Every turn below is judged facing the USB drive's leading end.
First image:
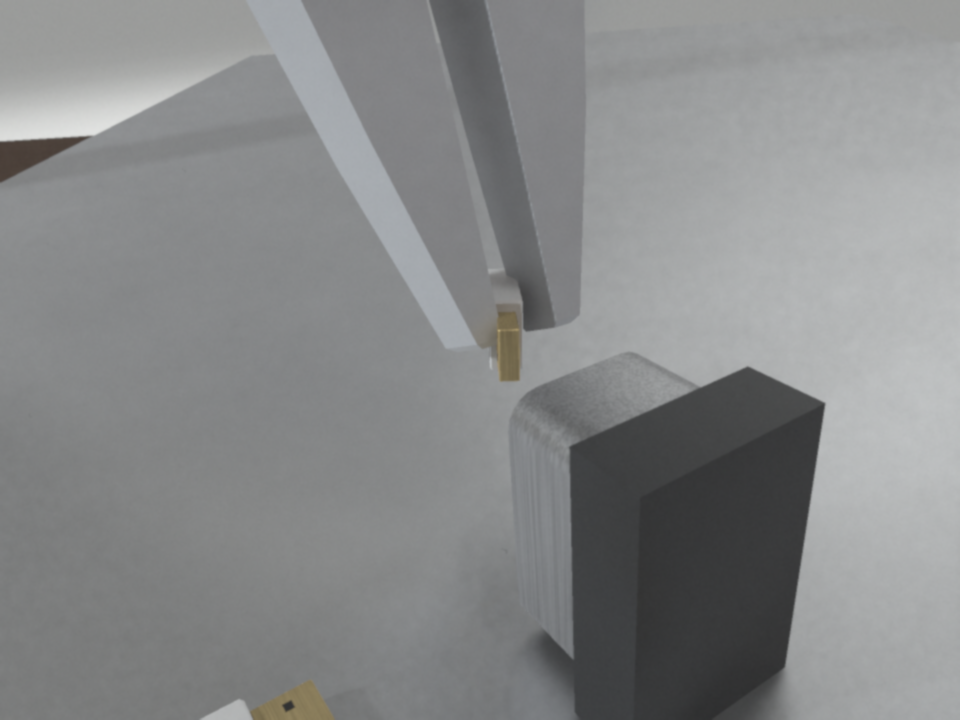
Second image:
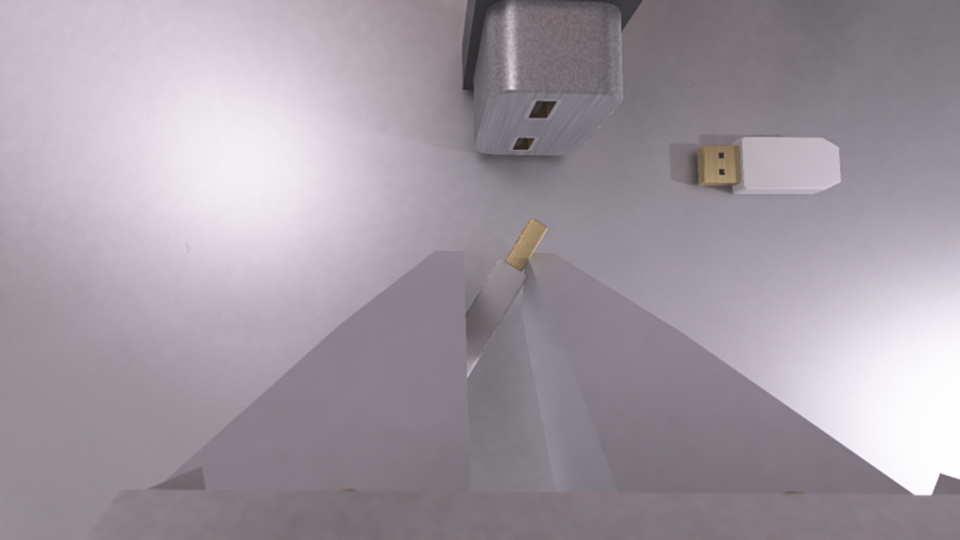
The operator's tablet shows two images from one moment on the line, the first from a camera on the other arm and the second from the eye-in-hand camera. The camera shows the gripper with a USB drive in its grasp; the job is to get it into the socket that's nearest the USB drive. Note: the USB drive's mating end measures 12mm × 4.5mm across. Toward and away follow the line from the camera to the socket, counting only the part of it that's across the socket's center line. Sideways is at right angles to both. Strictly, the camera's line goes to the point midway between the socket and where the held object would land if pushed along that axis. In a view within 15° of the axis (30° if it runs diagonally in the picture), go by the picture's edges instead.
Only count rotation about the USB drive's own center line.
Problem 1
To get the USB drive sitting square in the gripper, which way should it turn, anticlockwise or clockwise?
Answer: Anticlockwise

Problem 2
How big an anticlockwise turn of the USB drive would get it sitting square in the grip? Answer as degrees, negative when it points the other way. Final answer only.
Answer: +3

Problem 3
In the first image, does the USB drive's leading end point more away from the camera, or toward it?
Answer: Toward
